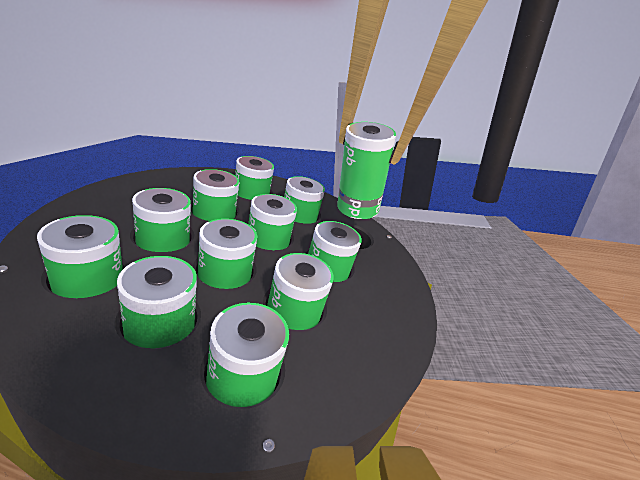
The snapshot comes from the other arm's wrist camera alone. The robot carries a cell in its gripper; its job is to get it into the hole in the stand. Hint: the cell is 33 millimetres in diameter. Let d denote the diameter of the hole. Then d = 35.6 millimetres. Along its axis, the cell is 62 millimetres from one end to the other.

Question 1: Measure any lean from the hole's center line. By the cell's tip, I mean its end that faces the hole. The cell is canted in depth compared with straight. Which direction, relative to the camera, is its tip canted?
Away from the camera
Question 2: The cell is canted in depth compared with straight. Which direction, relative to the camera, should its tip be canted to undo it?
Toward the camera
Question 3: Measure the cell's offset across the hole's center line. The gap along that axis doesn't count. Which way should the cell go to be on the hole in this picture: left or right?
right
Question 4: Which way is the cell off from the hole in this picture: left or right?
left
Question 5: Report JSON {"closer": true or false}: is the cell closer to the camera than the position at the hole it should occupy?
{"closer": true}
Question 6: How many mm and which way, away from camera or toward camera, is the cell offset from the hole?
10.0 mm toward the camera.
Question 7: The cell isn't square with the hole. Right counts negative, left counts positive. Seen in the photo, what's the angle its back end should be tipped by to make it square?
-8.0°
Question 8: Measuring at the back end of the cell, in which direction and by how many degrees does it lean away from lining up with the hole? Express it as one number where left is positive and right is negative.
+8.0°
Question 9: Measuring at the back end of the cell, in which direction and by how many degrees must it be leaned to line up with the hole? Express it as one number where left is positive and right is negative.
-8.0°
